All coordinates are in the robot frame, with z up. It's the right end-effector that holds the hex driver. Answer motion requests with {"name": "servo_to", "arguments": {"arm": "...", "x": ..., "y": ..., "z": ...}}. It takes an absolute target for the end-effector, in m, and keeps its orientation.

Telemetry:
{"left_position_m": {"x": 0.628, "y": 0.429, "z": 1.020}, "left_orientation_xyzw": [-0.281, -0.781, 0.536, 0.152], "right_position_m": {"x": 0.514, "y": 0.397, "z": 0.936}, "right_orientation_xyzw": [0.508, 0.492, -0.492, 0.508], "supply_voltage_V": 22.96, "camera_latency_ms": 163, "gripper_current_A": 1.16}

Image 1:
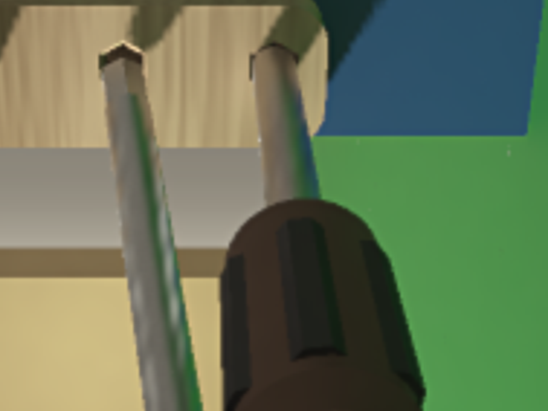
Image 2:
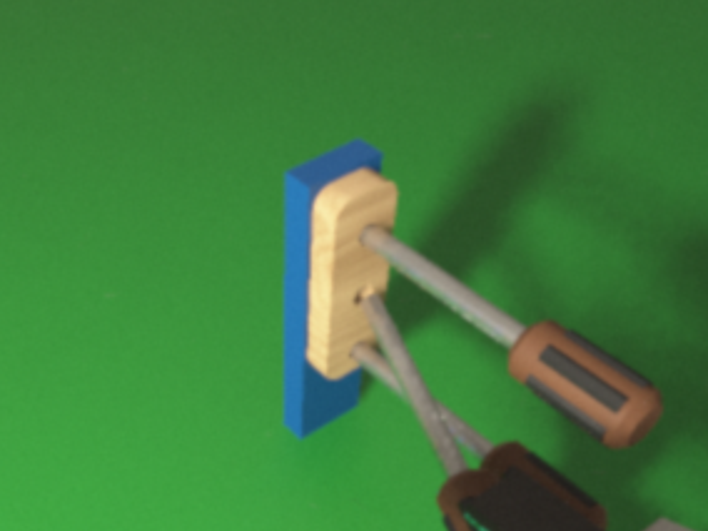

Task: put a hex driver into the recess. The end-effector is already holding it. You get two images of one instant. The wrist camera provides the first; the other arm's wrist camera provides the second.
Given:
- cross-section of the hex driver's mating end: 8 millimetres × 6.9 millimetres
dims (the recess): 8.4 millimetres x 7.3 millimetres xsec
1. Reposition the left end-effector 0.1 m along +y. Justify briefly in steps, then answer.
Now at {"x": 0.628, "y": 0.429, "z": 1.020}
Move by {"x": 0.000, "y": 0.100, "z": 0.000}
x: 0.628 + 0.000 = 0.628
y: 0.429 + 0.100 = 0.529
z: 1.020 + 0.000 = 1.020
=> {"name": "servo_to", "arguments": {"arm": "left", "x": 0.628, "y": 0.529, "z": 1.020}}
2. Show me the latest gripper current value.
1.16 A
